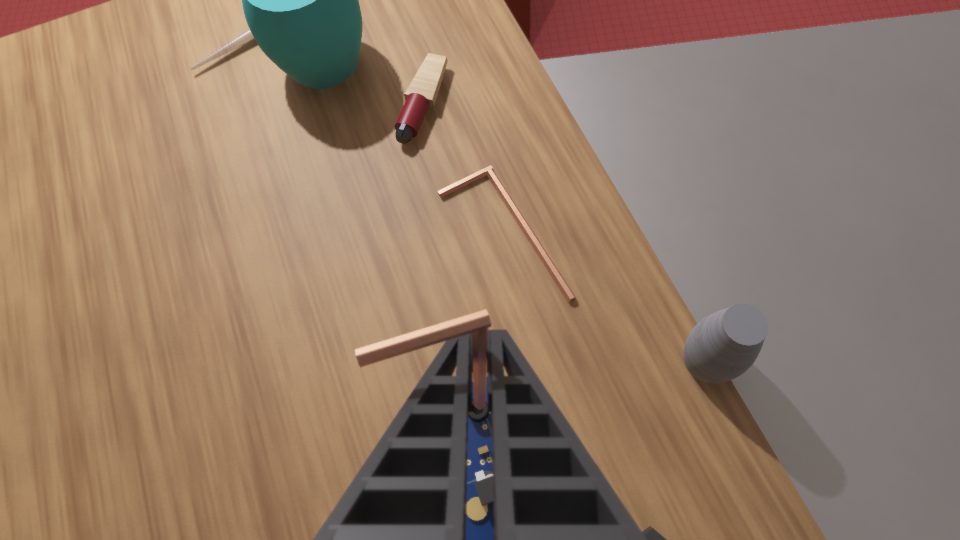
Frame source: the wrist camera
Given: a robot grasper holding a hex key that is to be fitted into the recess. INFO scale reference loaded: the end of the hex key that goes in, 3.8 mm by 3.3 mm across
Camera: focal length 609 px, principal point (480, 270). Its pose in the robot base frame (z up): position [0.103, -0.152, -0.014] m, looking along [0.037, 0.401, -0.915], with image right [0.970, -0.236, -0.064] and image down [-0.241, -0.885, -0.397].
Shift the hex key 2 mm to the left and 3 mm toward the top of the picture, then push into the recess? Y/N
No. Swing the hex key's top 4° to the left and 2° toward the bottom of the picture, pivoting on its tip. Then make that move, and guide it straight in.
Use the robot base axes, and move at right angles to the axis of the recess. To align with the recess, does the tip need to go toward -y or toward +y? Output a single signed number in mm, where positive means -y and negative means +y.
-3
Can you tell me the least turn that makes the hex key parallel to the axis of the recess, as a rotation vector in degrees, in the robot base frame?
[1, -4, 0]
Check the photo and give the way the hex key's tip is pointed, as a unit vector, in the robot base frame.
[-0.07, -0.02, -1.00]
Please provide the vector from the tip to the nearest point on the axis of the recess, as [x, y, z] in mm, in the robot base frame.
[-1.5, 3.1, 0.0]
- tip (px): (479, 404)
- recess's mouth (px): (477, 408)
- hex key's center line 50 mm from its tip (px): (479, 355)
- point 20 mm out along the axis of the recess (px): (473, 396)
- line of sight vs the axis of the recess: 11°
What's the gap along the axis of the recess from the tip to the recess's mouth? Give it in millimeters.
Unclear when looking along the axis: roughly 3 to 25 mm. A side view would help.
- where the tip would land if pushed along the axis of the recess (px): (483, 416)
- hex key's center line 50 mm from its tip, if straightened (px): (466, 363)
